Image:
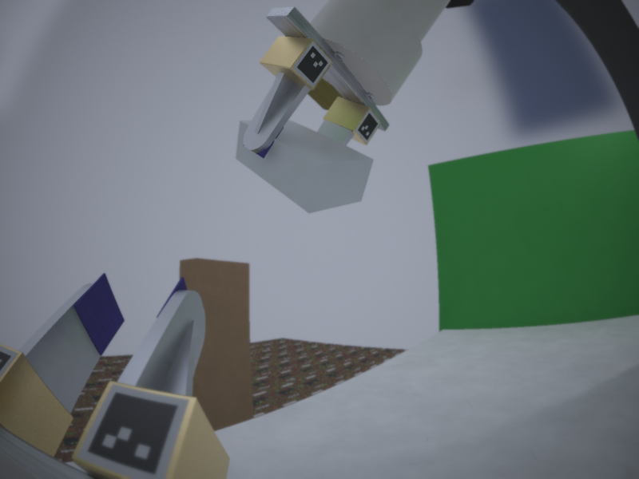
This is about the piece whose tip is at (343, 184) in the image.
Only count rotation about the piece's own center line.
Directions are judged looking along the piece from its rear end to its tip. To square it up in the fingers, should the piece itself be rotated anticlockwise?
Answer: Yes
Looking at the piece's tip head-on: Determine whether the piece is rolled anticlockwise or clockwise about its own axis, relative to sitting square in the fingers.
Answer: Anticlockwise
